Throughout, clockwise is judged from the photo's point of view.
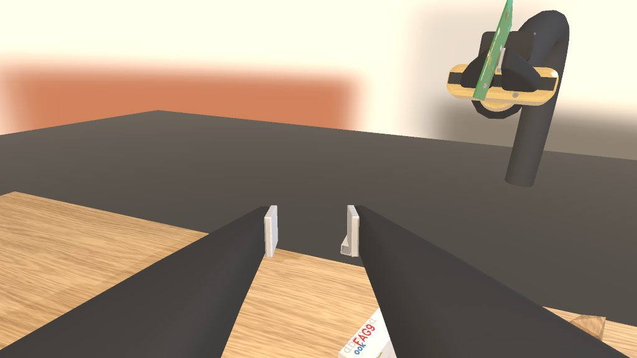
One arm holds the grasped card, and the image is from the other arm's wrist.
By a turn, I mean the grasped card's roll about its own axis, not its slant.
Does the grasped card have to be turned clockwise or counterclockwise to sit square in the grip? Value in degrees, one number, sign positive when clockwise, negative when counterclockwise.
-7
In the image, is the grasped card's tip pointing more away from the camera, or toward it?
toward
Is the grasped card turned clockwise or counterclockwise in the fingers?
clockwise
